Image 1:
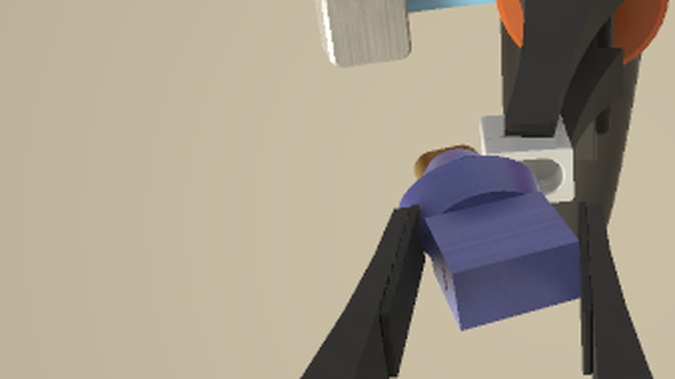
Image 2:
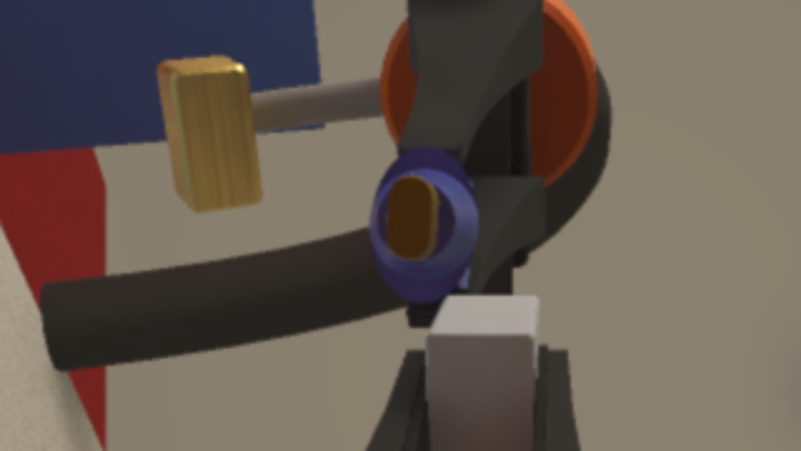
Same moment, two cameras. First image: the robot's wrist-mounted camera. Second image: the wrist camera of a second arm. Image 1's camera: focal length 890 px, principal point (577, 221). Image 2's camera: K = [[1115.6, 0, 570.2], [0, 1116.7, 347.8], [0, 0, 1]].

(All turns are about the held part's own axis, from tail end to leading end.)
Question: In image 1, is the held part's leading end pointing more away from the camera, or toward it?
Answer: away
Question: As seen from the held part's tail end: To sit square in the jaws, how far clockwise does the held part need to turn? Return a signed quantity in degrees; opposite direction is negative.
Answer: 3
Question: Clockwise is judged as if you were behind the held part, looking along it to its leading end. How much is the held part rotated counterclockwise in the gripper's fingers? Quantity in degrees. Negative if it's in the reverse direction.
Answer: 3
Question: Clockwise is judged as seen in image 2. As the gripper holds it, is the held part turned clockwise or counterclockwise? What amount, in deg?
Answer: clockwise, 3°
